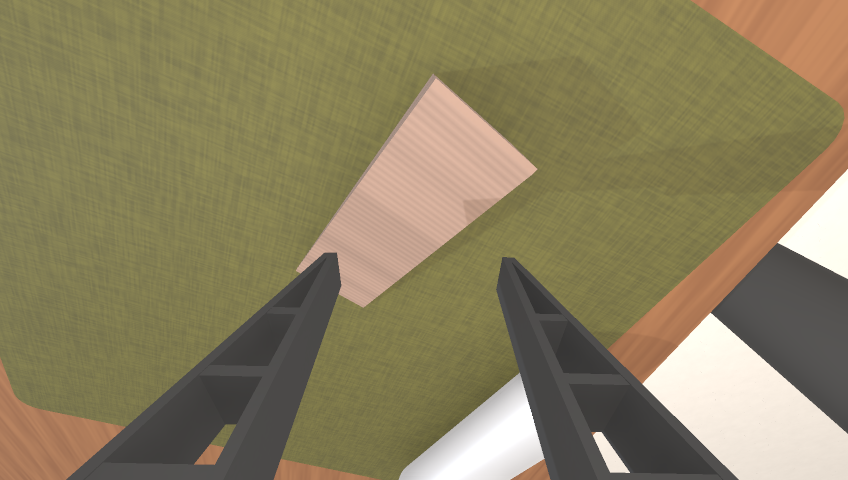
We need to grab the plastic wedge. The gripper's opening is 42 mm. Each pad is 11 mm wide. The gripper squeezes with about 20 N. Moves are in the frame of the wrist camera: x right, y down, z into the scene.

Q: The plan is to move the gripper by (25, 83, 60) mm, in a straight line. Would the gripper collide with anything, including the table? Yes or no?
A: No

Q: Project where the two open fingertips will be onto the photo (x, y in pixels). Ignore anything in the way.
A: (431, 437) and (522, 439)

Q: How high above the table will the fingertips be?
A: 43 mm
